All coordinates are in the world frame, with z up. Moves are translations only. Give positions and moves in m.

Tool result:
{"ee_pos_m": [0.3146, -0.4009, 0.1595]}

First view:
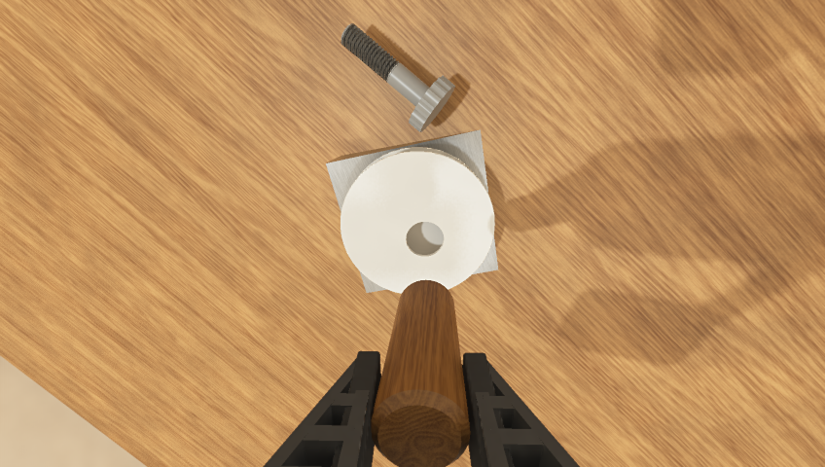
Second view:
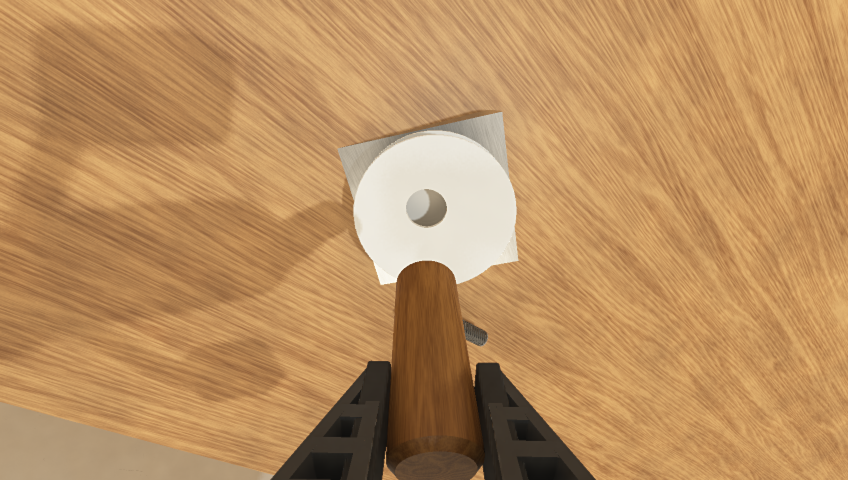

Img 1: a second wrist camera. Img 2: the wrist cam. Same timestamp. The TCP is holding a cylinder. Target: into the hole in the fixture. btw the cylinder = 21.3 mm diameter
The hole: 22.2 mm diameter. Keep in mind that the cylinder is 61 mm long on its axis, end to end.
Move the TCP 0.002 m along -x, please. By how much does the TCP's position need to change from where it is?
[-0.0020, 0.0000, 0.0000]
